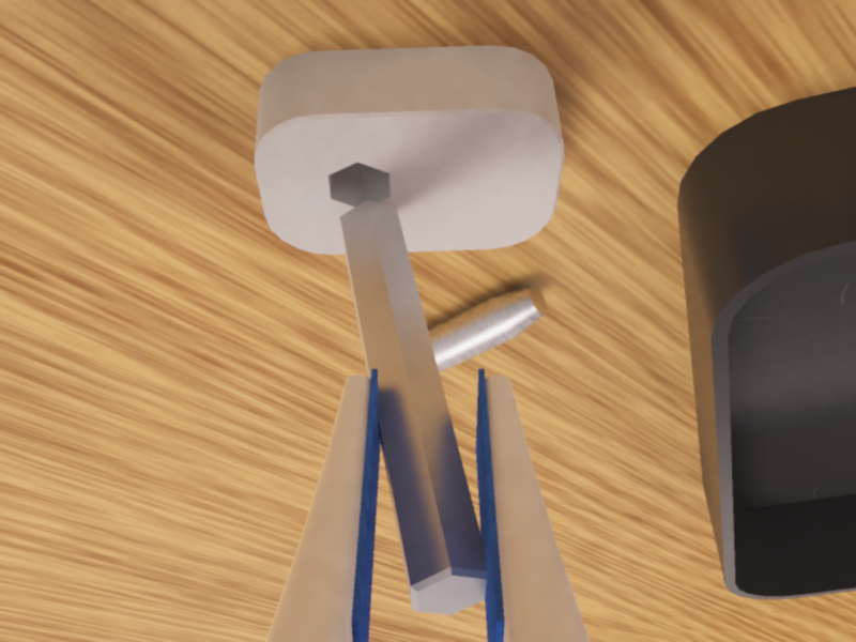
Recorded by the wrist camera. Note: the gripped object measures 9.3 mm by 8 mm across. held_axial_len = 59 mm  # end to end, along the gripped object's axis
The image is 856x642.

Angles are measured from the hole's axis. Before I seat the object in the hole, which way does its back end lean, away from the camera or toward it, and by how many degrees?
Toward the camera, by 10 degrees.
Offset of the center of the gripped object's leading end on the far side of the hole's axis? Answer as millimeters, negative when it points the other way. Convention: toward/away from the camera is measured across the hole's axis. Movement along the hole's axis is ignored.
+3.2
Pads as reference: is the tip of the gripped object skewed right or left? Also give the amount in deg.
left, 11°
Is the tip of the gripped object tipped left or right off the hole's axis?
left
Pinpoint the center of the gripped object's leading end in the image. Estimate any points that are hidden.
(368, 223)
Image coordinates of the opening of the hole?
(359, 186)
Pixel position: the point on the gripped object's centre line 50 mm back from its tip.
(435, 521)
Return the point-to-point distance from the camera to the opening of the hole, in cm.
13.8 cm
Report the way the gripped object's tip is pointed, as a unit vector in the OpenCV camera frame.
[-0.18, -0.70, 0.69]
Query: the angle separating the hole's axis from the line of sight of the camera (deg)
48°
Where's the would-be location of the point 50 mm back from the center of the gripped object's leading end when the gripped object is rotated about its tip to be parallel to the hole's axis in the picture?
(373, 564)
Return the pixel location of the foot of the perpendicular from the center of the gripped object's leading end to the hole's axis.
(359, 208)
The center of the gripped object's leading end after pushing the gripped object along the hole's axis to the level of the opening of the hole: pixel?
(368, 201)
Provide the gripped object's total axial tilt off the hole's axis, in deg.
13°
